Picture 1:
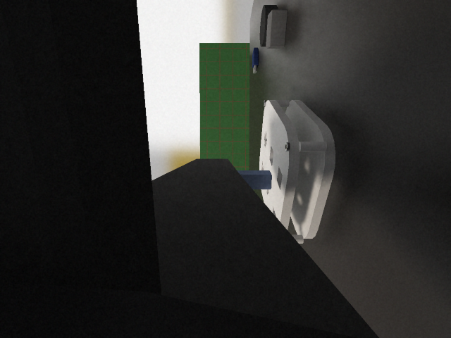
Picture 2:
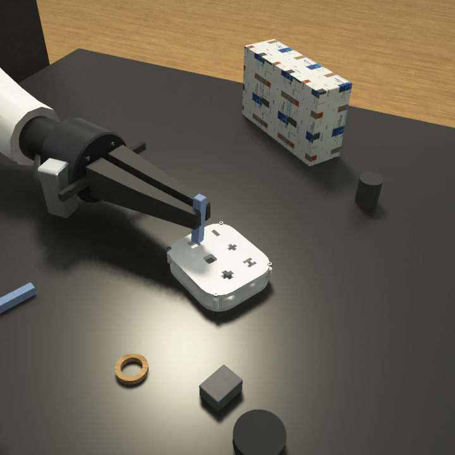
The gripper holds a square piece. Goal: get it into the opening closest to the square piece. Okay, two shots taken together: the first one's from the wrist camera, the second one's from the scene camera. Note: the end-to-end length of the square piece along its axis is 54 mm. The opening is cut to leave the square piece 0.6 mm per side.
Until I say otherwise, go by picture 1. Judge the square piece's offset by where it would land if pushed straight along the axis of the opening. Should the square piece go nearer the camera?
Yes

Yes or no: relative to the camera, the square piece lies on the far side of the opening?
Yes

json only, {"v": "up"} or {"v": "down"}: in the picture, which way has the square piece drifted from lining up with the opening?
{"v": "down"}
